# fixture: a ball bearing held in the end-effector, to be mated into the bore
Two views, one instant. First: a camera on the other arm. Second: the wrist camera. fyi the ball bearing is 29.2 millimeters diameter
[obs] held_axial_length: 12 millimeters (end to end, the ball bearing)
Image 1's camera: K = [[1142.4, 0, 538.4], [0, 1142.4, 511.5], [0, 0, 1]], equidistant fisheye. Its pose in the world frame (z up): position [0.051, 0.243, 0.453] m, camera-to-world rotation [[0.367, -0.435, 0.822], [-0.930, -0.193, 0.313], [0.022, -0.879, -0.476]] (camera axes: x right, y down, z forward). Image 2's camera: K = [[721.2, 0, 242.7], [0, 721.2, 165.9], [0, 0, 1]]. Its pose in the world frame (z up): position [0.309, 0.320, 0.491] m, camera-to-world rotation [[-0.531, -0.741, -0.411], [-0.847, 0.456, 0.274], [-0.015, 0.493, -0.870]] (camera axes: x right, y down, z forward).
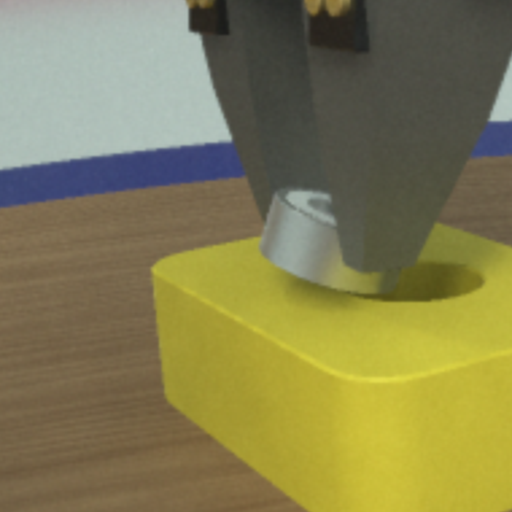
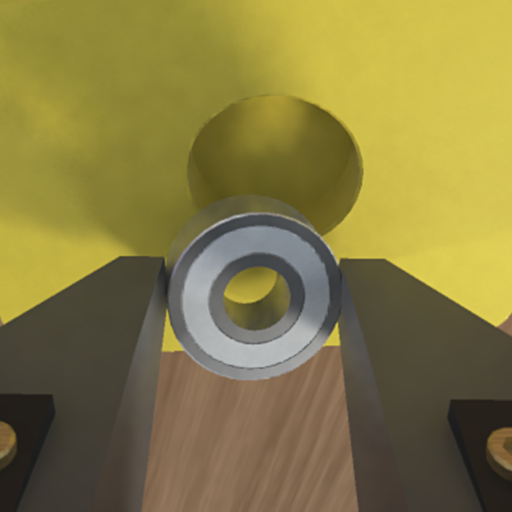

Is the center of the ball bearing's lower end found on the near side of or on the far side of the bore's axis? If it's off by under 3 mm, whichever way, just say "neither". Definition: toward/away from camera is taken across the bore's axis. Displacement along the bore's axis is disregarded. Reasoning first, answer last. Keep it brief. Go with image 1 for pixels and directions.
Image 1: leading end at (327, 265), bore at (411, 279)
Image 2: leading end at (246, 273), bore at (273, 176)
Let g be the gap along the axis, d the offset away from image 1's camera, and s the offset to the right in image 1
s ≈ -17.3 mm
In image 1 it looks 3.5 mm out along the axis: 0.96 g + 0.29 d + 0.01 s = 3.5
In image 2 it looks -5.4 mm across the axis (right is positive): -0.86 d + 0.52 s = -5.4
Solving: g = 5.1 mm, d = -4.2 mm
Answer: near side

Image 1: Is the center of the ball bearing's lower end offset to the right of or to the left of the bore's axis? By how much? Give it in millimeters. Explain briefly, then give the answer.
Leading end at (327, 265), bore at (411, 279)
Gap along the axis ≈ 5.1 mm
Pushed straight in, it lands at (328, 288)
Its miss has a component of 83.6 px left
Scale that way ≈ 4.83 px/mm
Offset = 83.6 / 4.83 = 17.3 mm
Answer: left, 17.3 mm

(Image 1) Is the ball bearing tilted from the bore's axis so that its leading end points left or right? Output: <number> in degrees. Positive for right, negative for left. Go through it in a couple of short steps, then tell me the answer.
Leading end at (327, 265)
10 mm back along its center line: (342, 219)
If it were straight, that would be at (325, 217)
The difference has a component of 16.7 px right
At about 4.97 px/mm, that's 16.7 / 4.97 = 3.4 mm
Its rear end leans asin(3.4 / 10) = 20° that way, so its leading end points left
Answer: -20
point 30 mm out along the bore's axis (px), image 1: (409, 138)
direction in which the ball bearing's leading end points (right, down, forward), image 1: [-0.35, 0.84, 0.40]
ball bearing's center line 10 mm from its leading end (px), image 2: (255, 295)
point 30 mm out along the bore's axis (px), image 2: (277, 287)
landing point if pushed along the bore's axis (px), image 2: (246, 256)
